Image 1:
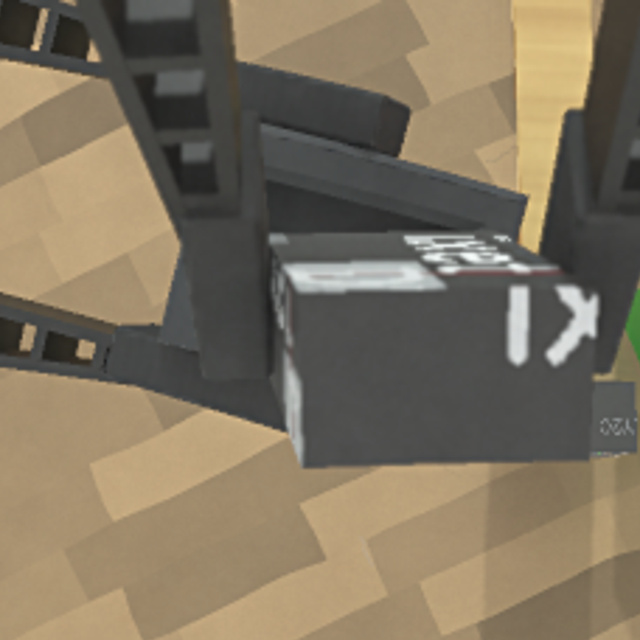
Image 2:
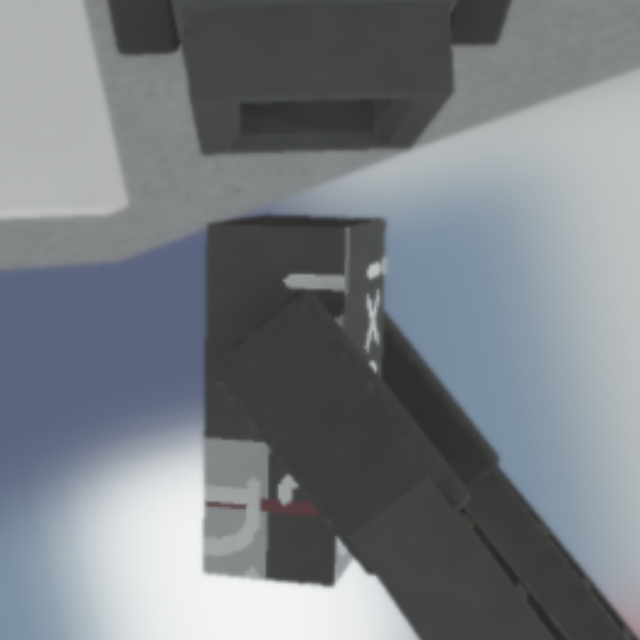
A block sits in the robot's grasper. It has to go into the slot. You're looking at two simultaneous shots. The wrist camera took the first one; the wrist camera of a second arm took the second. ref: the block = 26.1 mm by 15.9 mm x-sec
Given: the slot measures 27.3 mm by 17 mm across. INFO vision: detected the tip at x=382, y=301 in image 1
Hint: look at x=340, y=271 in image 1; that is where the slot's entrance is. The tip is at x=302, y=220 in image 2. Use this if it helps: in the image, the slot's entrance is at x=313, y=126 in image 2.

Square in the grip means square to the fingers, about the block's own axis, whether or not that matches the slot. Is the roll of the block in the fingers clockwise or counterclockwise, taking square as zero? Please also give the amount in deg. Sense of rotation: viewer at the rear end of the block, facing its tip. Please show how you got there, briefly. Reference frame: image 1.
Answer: Across its tip, its midline runs from x=266, y=304 to x=496, y=300
Square in the fingers, that would run from x=266, y=305 to x=496, y=298
So it's rolled about 1° clockwise
Final answer: clockwise, 1°
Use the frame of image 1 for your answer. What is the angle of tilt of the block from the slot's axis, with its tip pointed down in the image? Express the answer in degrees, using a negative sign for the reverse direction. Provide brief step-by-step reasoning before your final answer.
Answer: Tip at x=382, y=301
30 mm back along its center line: x=428, y=353
If it were straight, that would be at x=384, y=324
The difference has a component of 27.8 px down in the image
At about 10.53 px/mm, that's 27.8 / 10.53 = 2.6 mm
Its rear end leans asin(2.6 / 30) = 5° that way, so its tip points up in the image
Final answer: -5
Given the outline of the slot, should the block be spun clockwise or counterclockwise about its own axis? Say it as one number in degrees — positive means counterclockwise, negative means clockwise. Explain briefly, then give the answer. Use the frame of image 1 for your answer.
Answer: Across its tip, its midline runs from x=266, y=304 to x=496, y=300
Matched to the slot, that would run from x=269, y=273 to x=491, y=330
So it's rolled about 16° counterclockwise
Final answer: -16
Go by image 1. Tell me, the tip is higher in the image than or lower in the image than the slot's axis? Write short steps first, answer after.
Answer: Tip at x=382, y=301, slot at x=340, y=271
Gap along the axis ≈ 10.3 mm
Pushed straight in, it lands at x=381, y=295
Its miss has a component of 23.3 px down in the image
Scale that way ≈ 8.28 px/mm
Offset = 23.3 / 8.28 = 2.8 mm
Final answer: lower
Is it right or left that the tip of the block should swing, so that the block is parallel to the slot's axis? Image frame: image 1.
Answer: right
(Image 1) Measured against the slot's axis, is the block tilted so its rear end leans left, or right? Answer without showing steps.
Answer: right
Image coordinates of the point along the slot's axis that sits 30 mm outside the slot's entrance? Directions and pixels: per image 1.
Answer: x=334, y=286
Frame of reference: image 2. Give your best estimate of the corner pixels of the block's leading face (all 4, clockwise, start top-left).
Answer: x=206, y=222, x=265, y=214, x=386, y=218, x=345, y=227
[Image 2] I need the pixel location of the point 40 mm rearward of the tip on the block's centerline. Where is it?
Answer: x=294, y=544
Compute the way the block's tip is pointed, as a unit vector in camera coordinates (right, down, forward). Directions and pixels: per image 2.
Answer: [0.01, -0.99, -0.17]
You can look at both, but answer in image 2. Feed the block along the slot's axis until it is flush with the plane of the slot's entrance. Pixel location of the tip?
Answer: x=298, y=134
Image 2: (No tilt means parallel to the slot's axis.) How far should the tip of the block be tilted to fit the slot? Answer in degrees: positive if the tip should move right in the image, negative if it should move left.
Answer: -3°
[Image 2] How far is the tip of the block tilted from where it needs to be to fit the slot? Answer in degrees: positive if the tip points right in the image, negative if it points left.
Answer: +3°
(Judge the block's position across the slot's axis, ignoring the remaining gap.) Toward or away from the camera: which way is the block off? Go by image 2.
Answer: Away from the camera
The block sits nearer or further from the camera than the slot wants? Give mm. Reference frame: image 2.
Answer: Further, 5.4 mm.
